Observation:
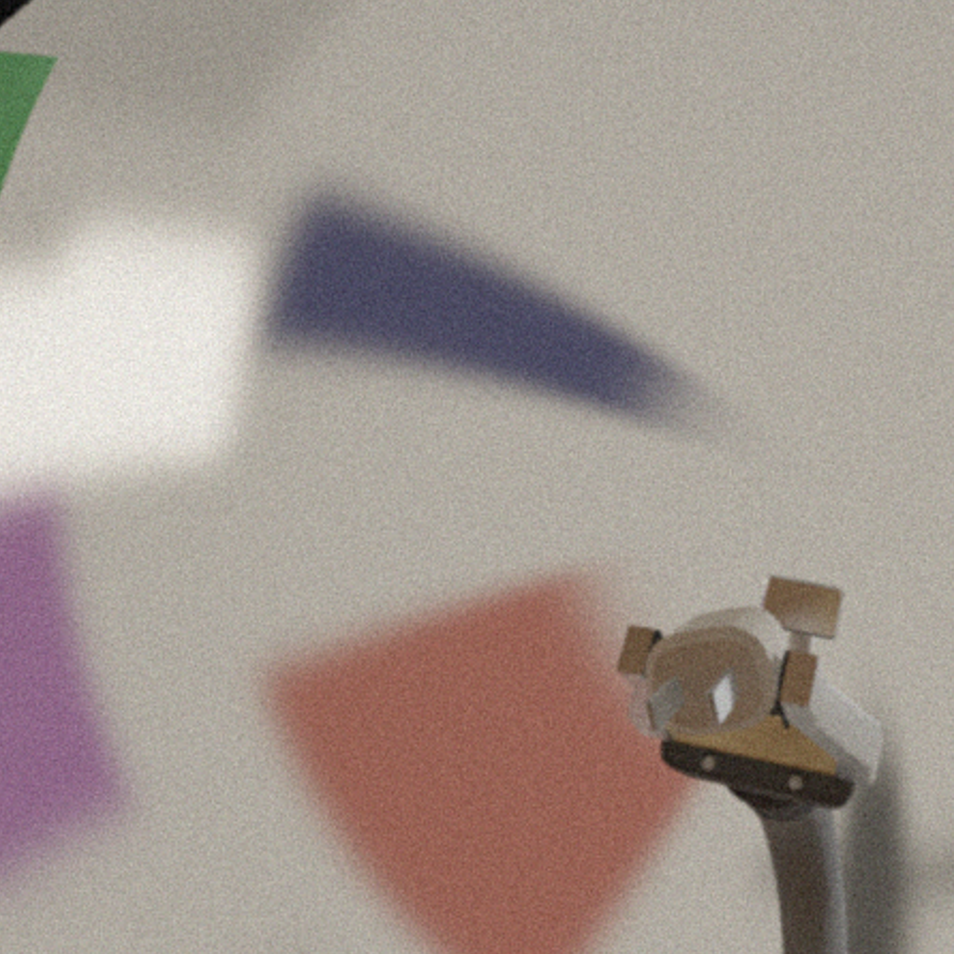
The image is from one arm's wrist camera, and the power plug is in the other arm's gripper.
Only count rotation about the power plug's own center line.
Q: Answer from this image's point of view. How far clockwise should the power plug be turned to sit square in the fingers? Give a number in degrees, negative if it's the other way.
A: +18

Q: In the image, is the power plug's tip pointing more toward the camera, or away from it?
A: Toward

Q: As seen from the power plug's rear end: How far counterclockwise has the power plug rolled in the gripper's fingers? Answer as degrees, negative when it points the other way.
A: -18

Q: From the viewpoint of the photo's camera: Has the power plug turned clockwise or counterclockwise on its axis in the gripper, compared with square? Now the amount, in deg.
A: 18° counterclockwise
